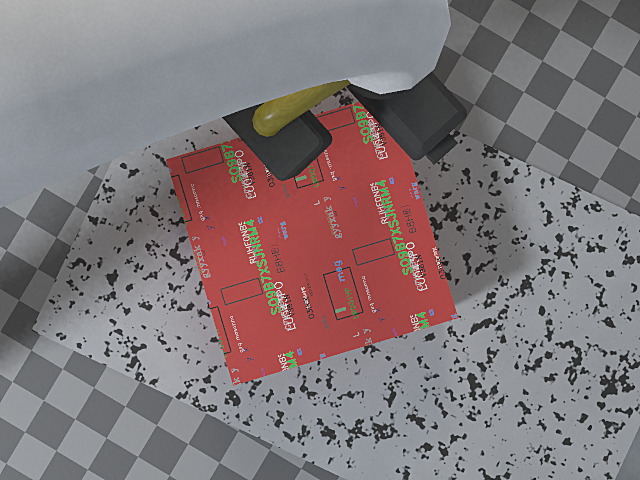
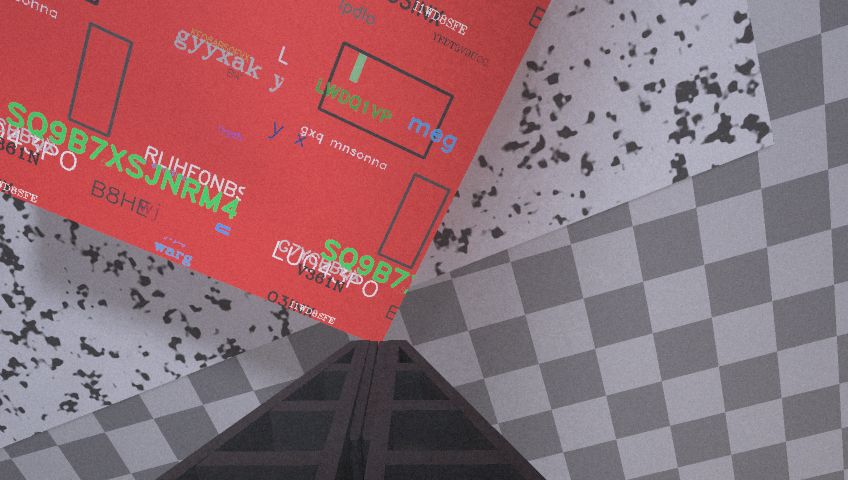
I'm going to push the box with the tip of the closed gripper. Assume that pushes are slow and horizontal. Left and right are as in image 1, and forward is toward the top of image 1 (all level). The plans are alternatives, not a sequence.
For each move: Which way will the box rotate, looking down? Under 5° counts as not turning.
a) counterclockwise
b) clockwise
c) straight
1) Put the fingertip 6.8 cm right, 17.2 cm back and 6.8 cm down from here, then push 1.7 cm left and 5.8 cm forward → a
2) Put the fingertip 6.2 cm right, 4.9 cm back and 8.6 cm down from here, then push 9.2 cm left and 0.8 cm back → a
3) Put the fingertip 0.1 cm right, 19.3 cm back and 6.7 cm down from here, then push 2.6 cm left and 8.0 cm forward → c
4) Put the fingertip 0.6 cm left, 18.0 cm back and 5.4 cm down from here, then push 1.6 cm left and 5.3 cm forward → c
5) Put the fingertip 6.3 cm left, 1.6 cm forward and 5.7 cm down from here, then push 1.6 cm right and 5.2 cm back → c
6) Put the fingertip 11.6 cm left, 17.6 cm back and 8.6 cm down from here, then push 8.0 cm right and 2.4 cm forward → a
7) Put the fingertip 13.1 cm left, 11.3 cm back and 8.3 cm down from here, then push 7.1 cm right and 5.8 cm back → a
